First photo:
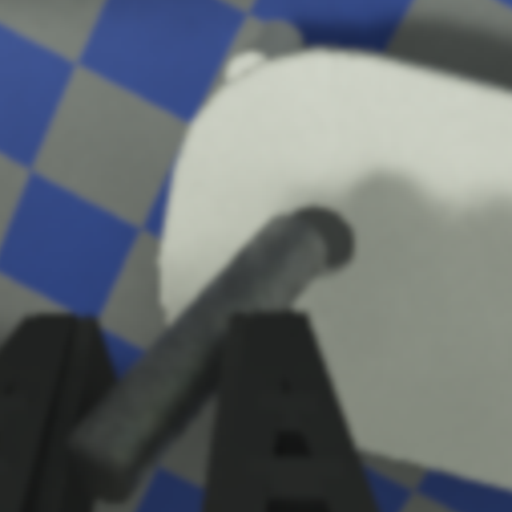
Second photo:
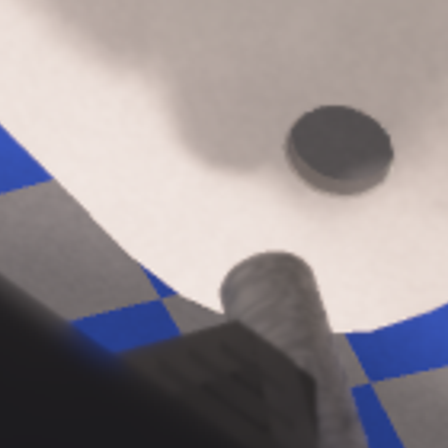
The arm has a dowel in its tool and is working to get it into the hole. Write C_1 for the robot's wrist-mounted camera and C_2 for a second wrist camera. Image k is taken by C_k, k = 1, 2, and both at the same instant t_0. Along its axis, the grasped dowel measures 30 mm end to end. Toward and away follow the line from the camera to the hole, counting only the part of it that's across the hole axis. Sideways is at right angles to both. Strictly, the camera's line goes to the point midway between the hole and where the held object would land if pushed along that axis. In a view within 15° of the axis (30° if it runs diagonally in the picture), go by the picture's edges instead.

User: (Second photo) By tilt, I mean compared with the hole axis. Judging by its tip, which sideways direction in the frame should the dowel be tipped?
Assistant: Right

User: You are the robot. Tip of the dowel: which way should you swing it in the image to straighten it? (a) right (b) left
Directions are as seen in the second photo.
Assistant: a

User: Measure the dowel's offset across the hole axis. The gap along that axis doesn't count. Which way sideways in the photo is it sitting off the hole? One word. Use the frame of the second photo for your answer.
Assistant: left

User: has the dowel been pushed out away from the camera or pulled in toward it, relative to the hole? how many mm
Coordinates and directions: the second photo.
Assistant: pushed out away from the camera, 4 mm

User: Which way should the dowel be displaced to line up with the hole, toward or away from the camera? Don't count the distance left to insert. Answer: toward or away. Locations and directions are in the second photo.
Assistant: toward

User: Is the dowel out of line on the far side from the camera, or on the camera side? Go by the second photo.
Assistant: On the far side from the camera, 4 mm.
